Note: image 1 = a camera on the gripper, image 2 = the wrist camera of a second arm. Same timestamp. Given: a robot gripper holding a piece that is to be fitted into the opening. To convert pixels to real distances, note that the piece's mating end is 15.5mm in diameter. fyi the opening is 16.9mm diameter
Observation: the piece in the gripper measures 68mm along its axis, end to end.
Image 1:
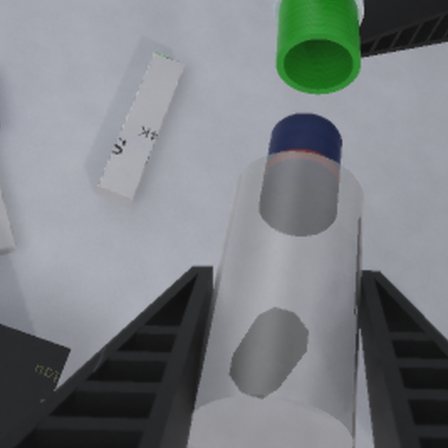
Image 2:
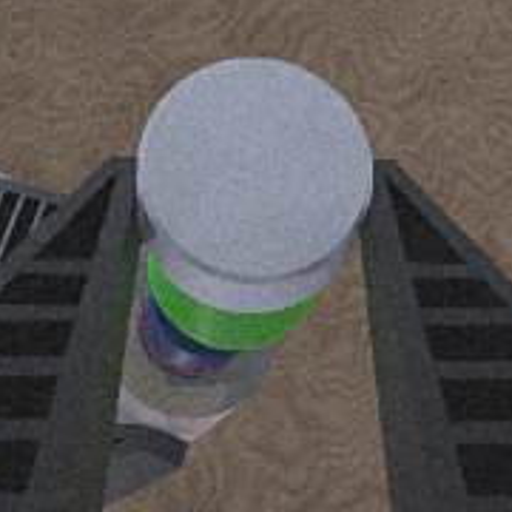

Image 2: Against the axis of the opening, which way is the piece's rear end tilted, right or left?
left
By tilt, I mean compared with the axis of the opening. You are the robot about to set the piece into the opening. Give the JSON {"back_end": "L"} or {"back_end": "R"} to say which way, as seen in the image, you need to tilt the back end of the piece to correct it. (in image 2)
{"back_end": "R"}
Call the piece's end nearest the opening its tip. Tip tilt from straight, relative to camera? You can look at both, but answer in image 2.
5° toward the camera.
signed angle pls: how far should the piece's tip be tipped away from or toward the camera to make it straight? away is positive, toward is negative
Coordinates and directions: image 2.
+5°
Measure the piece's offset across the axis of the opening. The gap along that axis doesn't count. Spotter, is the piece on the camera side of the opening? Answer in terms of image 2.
No
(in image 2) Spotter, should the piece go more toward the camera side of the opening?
Yes
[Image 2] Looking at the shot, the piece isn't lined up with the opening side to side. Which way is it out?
Left
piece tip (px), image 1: (306, 138)
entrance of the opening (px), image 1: (318, 65)
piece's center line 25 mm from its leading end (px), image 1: (295, 226)
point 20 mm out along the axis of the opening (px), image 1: (318, 127)
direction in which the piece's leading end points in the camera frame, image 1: [0.08, -0.62, 0.78]
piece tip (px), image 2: (209, 297)
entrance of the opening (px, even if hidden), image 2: (235, 259)
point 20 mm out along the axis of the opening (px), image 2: (225, 309)
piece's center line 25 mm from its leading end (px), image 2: (186, 329)
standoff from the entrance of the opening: 26 mm
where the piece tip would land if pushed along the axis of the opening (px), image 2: (221, 230)
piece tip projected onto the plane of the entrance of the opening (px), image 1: (307, 57)
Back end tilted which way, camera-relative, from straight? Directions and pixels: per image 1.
Toward the camera.
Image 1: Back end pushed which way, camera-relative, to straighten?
Away from the camera.
